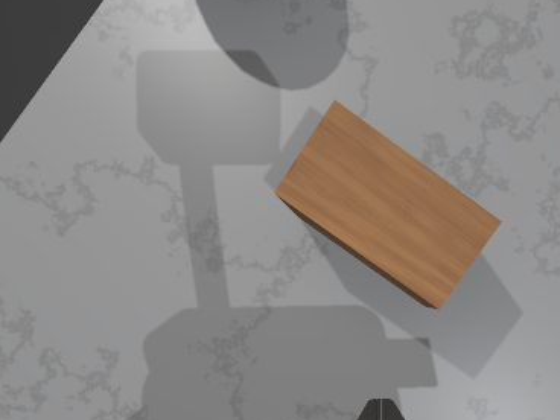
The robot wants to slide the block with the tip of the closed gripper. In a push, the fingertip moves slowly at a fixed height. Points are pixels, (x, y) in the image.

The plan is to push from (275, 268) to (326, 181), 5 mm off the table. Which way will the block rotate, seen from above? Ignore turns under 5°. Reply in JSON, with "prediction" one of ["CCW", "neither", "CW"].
{"prediction": "CW"}

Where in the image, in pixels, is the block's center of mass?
(386, 219)

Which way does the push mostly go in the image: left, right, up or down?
up
